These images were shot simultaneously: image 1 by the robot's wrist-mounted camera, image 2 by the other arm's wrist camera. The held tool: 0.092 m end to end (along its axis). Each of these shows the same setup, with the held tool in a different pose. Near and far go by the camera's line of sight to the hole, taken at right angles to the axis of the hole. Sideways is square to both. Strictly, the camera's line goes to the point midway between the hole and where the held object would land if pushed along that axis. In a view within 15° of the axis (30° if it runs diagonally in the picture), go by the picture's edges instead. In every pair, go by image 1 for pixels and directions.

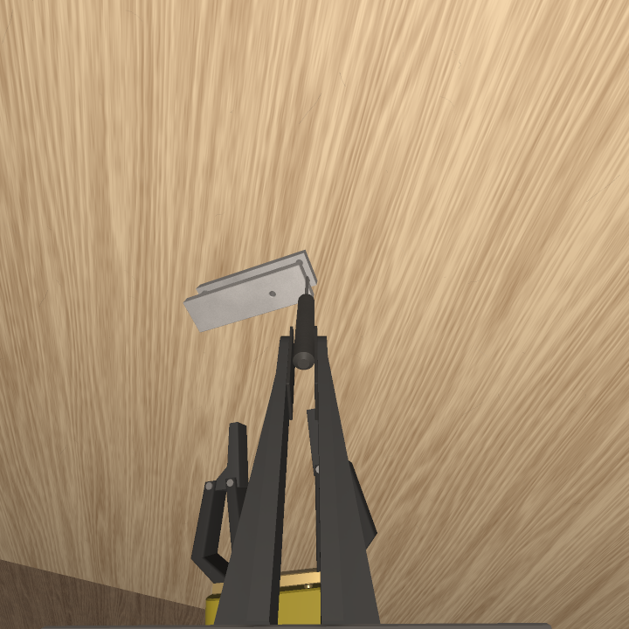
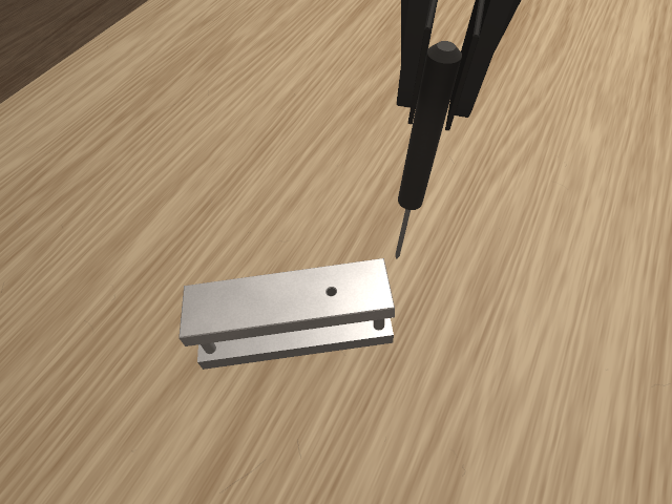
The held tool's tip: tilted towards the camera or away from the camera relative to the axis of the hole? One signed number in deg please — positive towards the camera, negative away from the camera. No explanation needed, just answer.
-2
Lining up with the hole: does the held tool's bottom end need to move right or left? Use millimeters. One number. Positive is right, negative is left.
-15.8
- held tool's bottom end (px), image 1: (307, 276)
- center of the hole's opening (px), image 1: (272, 294)
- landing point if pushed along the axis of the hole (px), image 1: (308, 272)
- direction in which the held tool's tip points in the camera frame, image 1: [0.00, -0.46, 0.89]

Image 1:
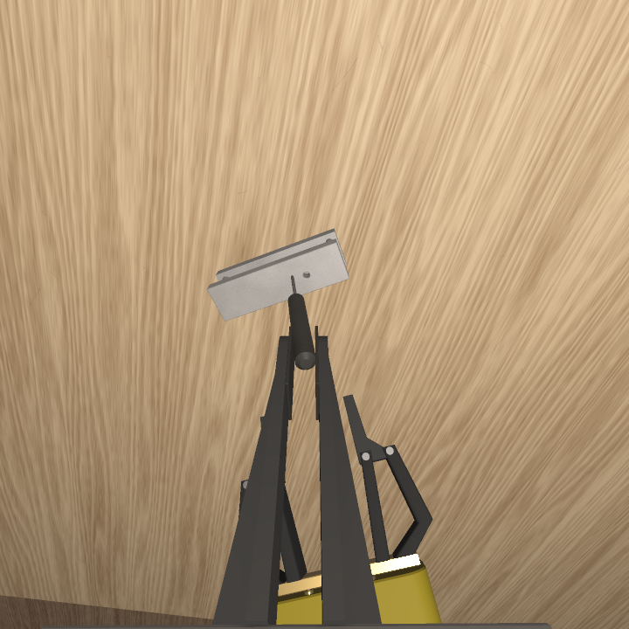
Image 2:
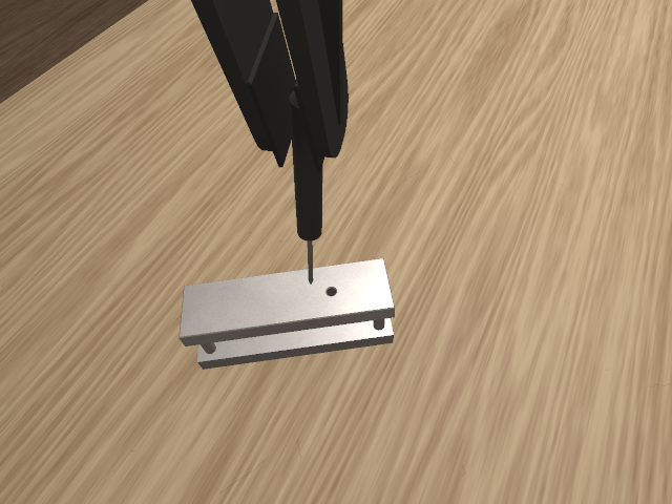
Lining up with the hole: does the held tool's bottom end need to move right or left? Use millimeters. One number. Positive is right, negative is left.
8.7
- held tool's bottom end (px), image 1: (292, 275)
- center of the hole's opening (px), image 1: (306, 275)
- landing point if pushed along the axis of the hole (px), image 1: (292, 274)
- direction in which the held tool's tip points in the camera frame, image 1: [-0.11, -0.47, 0.88]

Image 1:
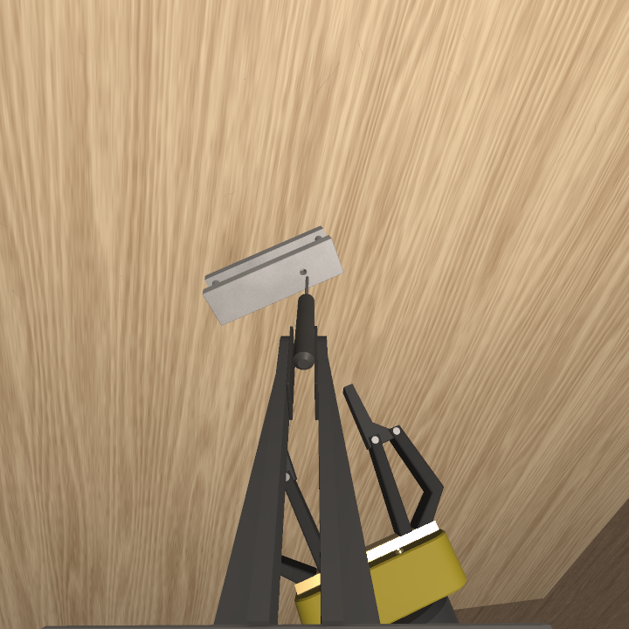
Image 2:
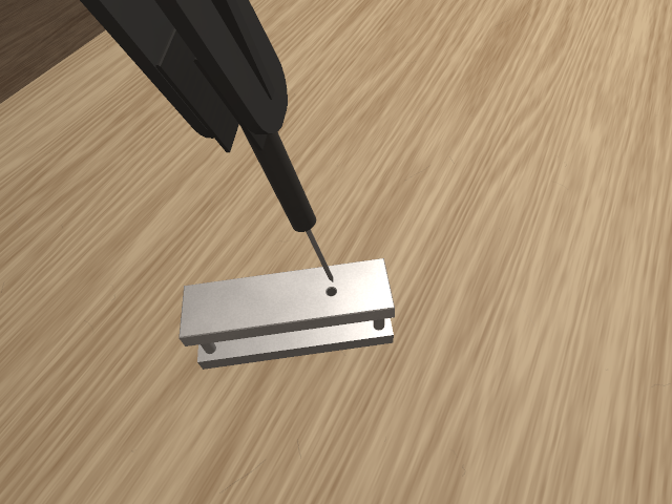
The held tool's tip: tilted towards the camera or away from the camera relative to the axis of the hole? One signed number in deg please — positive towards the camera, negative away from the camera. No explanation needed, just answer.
-5
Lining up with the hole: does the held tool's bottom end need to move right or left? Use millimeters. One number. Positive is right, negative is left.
-1.2
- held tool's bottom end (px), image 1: (307, 276)
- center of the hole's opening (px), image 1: (303, 272)
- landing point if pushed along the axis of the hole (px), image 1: (305, 271)
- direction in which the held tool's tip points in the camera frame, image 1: [0.00, -0.46, 0.89]

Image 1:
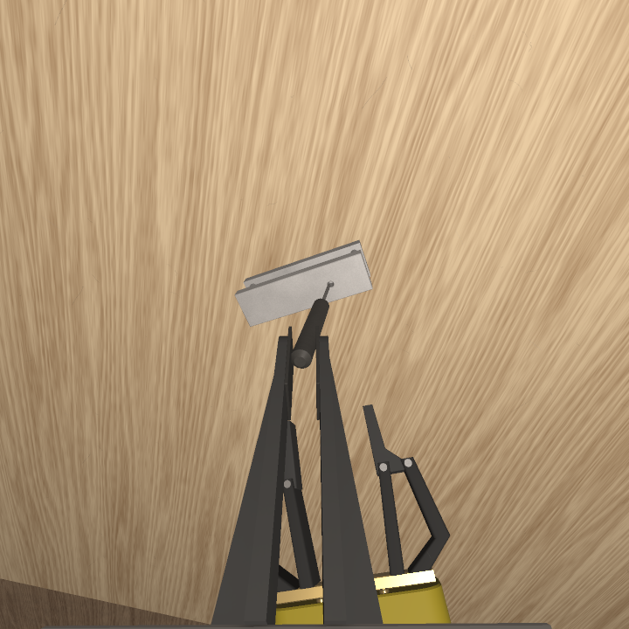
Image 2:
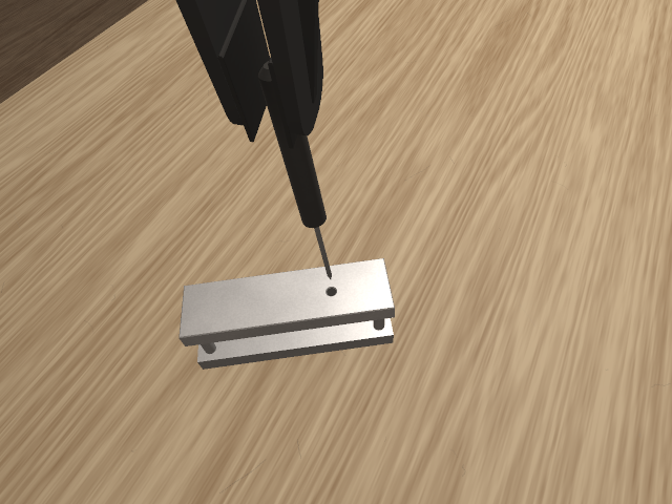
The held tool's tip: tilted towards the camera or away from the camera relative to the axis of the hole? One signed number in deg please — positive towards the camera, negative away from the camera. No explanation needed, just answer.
-1
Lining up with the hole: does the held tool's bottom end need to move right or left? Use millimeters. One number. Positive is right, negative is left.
0.6
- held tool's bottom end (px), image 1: (329, 283)
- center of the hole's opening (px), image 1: (330, 284)
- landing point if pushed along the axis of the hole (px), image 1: (329, 280)
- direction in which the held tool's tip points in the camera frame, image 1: [0.16, -0.40, 0.90]

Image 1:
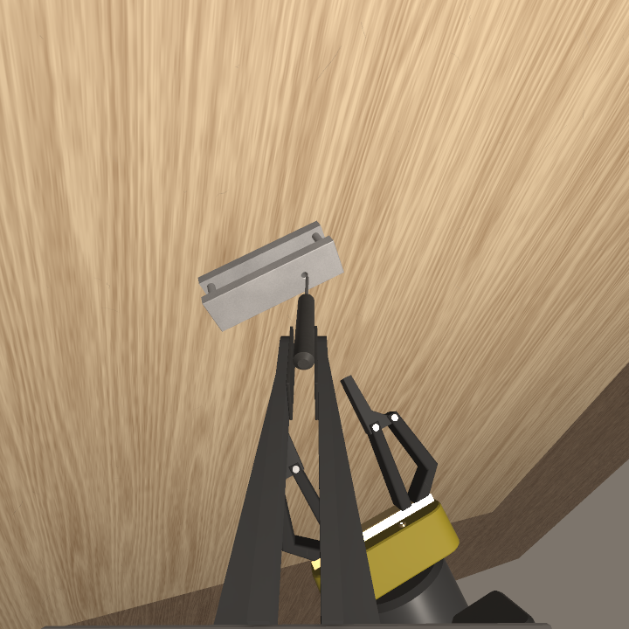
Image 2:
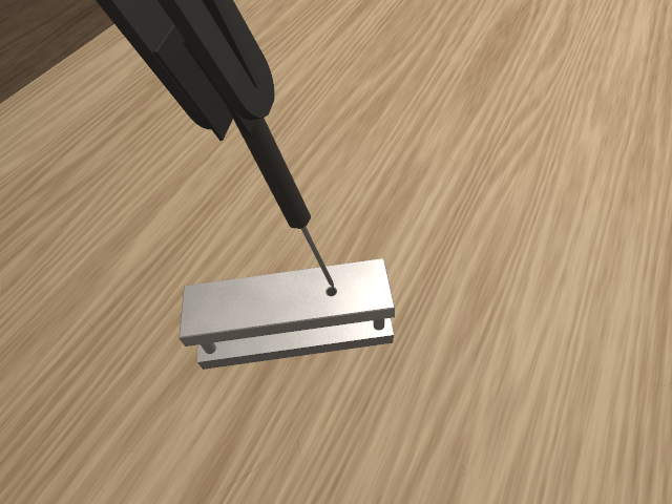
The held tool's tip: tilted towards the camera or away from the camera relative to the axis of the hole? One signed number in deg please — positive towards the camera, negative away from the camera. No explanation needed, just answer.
-17
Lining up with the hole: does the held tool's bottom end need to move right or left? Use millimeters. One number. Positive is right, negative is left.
-1.2
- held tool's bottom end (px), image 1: (307, 276)
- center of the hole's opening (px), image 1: (304, 275)
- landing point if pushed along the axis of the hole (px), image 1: (306, 274)
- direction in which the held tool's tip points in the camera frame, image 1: [0.00, -0.46, 0.89]

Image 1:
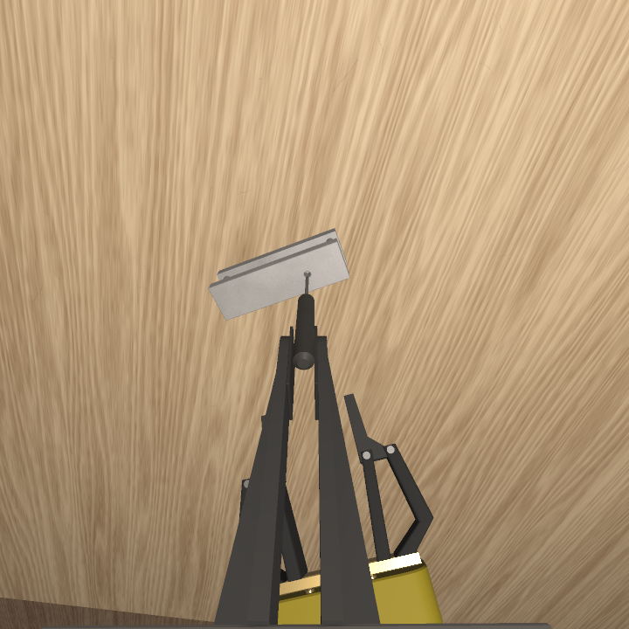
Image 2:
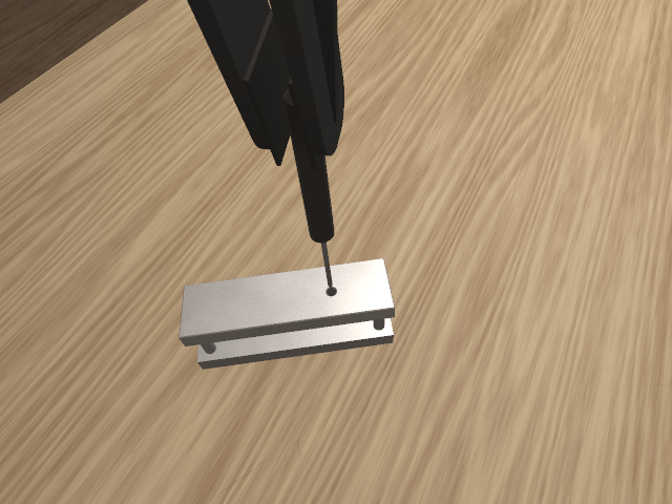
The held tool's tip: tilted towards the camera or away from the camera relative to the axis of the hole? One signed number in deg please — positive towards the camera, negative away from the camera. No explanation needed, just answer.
0
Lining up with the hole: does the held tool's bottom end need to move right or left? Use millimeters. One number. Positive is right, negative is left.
0.0
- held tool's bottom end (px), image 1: (307, 276)
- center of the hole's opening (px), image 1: (307, 274)
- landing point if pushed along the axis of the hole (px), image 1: (307, 274)
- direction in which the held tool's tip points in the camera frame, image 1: [0.00, -0.46, 0.89]
